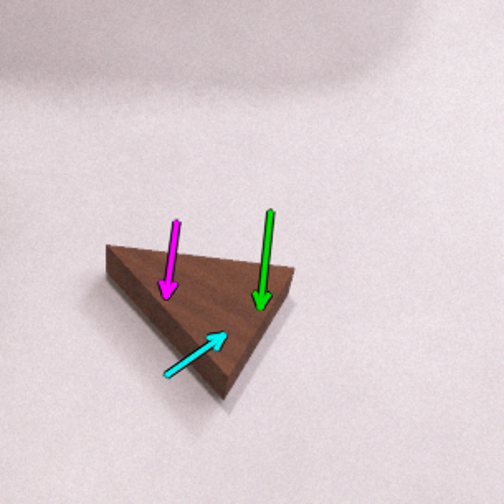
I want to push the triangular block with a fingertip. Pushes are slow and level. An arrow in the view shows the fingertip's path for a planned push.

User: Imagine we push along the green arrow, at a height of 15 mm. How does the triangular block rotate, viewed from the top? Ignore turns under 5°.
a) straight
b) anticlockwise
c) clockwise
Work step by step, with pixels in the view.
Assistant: The push goes from (270, 212) to (260, 307).
In the view, it goes mostly down.
The center of mass is at (207, 308).
The push's line passes right of the center of mass.
Pushing down, right of the center of mass, turns it clockwise.
Answer: c
